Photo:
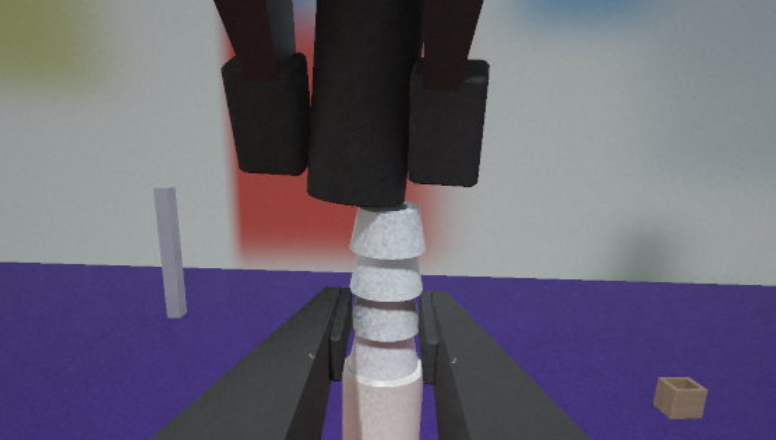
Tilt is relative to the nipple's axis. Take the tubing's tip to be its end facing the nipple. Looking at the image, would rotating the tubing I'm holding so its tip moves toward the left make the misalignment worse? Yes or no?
Yes

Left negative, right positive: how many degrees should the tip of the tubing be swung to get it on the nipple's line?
4.3°

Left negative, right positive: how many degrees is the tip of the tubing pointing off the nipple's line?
-4.3°

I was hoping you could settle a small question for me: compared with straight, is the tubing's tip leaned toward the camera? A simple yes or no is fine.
Yes

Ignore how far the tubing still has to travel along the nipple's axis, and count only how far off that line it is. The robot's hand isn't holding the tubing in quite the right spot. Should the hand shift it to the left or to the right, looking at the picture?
It should shift it to the right.

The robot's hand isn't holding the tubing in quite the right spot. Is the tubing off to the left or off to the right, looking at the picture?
It's off to the left.

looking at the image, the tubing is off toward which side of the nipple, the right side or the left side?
the left side
